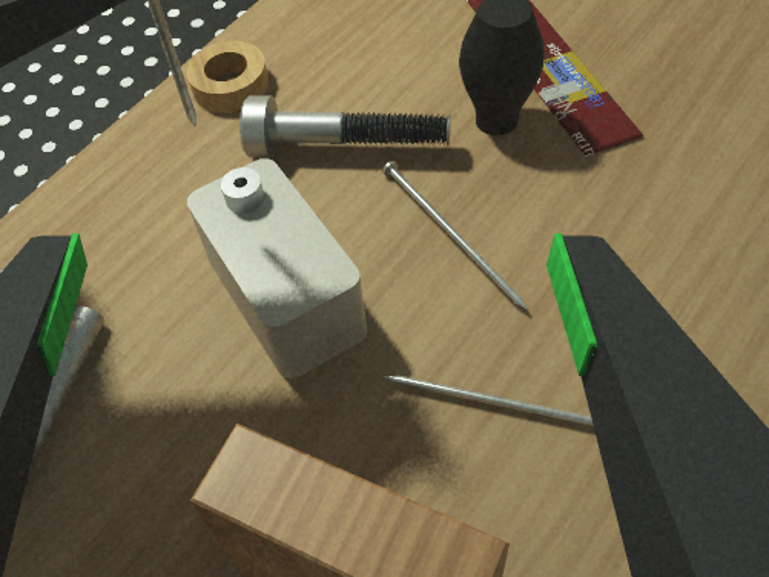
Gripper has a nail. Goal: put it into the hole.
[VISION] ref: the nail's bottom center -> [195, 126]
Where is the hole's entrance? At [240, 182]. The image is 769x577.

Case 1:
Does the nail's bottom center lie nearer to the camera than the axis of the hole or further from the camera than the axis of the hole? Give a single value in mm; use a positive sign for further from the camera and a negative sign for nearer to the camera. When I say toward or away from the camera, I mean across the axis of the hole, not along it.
-1

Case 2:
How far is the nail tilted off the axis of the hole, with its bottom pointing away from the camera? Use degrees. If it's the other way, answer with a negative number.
0.0

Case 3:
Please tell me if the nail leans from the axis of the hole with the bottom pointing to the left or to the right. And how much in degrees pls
0.0 degrees

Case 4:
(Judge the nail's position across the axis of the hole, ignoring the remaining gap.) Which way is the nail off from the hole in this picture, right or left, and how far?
Left, 7 mm

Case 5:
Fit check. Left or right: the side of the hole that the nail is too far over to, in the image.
Left
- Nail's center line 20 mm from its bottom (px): [172, 59]
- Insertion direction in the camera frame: [0.12, 0.57, 0.81]
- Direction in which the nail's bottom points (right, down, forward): [0.12, 0.57, 0.81]
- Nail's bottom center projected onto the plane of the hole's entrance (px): [216, 191]
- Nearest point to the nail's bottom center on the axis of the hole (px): [221, 117]
